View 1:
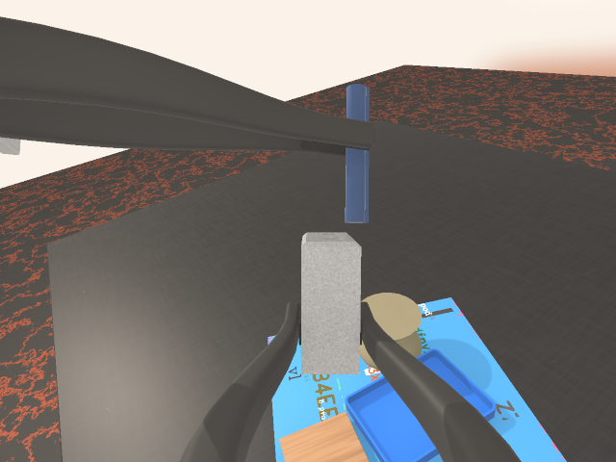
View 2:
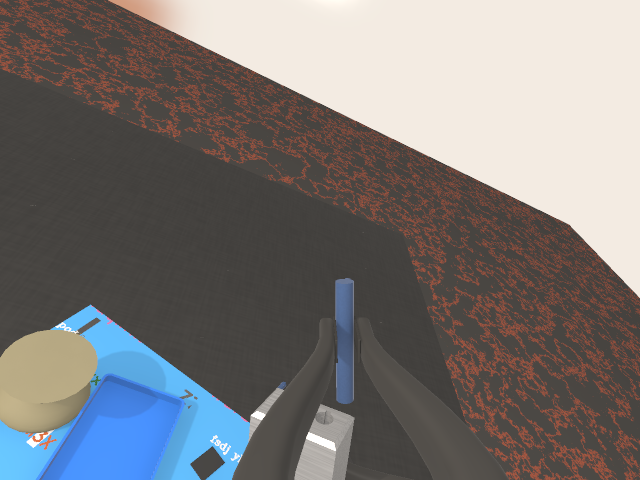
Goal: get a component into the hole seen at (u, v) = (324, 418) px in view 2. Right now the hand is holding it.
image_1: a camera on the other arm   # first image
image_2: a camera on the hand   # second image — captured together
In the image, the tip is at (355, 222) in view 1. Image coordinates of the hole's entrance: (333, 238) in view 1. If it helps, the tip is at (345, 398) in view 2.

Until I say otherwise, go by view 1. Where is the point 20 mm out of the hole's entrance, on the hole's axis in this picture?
(334, 185)
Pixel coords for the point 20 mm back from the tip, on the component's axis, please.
(355, 167)
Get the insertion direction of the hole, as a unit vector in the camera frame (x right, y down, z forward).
[0.00, 1.00, 0.09]
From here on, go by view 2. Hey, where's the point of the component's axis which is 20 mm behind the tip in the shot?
(344, 352)
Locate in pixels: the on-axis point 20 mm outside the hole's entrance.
(330, 373)
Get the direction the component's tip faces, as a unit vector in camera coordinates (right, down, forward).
[0.01, 0.98, 0.18]
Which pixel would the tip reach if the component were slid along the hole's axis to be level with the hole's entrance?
(343, 412)
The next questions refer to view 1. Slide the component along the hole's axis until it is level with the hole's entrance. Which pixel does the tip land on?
(354, 240)
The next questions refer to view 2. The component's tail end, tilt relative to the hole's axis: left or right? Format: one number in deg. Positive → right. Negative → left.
-8
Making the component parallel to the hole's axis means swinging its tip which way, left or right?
left
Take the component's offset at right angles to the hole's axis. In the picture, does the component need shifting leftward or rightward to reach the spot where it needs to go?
It needs shifting leftward.
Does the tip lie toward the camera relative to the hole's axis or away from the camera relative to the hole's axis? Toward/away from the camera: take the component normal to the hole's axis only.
away
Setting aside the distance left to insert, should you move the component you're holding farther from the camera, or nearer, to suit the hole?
Nearer
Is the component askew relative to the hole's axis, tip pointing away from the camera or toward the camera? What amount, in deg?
3° toward
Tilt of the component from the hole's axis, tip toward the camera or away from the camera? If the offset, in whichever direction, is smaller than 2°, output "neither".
toward
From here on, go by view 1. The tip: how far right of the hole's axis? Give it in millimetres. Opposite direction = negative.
7.6
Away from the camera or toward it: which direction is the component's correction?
Away from the camera.
